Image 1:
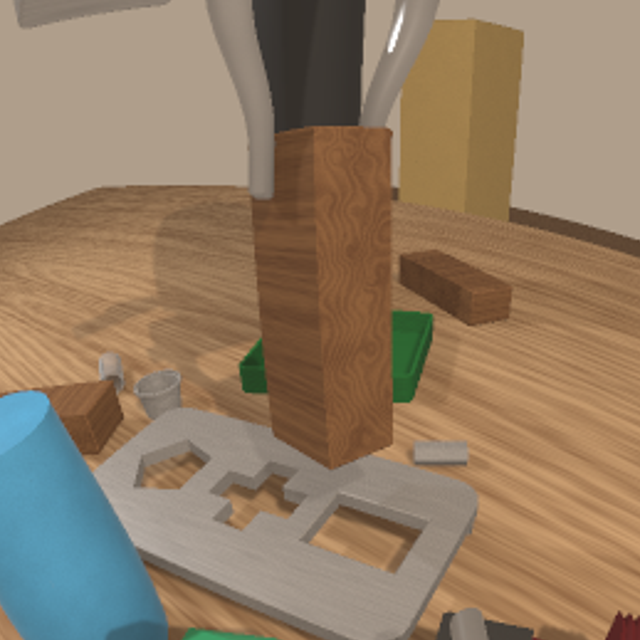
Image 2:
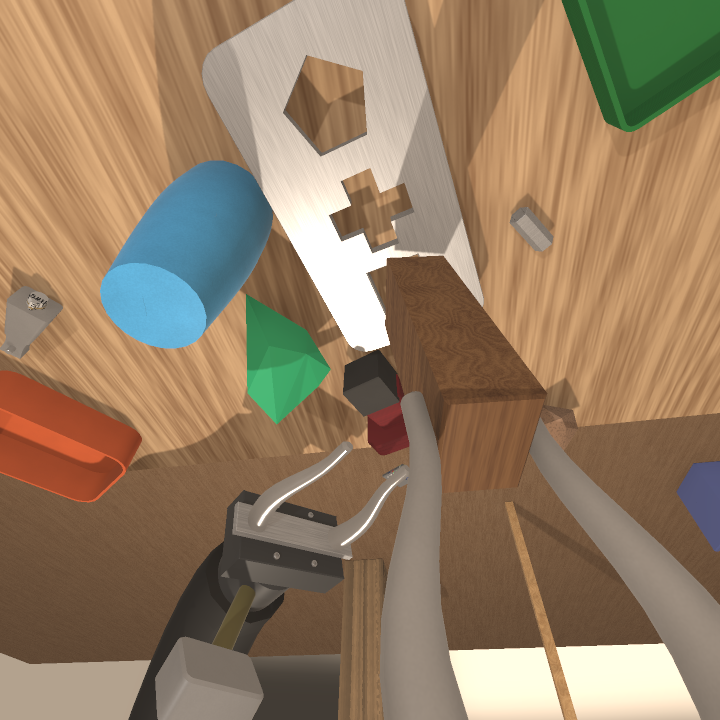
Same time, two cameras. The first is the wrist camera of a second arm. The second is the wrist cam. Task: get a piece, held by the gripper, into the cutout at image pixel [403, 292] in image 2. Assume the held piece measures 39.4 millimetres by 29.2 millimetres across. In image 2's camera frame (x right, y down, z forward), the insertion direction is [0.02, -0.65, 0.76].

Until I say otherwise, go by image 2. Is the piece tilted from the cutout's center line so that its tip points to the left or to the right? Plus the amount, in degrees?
7 degrees left

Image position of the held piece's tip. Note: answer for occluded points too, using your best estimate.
(412, 291)

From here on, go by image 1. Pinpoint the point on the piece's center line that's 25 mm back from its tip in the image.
(327, 381)

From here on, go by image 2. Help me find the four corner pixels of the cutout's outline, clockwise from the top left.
(367, 273), (417, 254), (437, 310), (391, 325)

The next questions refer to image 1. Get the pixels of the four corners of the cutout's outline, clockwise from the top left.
(339, 491), (428, 519), (394, 572), (299, 539)

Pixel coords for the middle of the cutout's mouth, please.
(364, 529)

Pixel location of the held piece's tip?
(331, 441)

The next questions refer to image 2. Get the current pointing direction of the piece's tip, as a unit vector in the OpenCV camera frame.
[-0.08, -0.55, 0.83]

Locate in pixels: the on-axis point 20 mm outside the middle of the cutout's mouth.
(406, 310)

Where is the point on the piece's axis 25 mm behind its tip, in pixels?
(422, 312)

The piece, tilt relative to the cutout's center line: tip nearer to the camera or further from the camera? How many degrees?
6 degrees further

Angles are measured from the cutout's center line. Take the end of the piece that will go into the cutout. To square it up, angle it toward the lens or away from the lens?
Toward the lens

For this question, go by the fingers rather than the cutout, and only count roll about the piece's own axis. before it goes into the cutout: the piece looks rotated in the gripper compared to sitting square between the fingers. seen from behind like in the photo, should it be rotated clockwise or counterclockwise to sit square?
clockwise

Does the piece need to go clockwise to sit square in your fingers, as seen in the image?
Yes

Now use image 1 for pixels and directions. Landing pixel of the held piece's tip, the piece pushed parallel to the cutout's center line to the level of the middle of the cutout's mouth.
(337, 503)

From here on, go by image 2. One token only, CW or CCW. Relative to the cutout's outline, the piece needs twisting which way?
CCW

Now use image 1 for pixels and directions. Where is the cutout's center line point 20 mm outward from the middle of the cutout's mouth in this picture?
(362, 491)

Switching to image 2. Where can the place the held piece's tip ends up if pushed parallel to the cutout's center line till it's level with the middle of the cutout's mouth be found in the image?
(408, 263)

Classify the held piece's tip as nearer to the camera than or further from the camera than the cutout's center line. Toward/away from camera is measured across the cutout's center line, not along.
Nearer

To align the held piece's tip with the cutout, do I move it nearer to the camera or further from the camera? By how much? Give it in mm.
19 mm further

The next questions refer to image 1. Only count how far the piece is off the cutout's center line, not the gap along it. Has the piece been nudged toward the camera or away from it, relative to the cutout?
Away from it
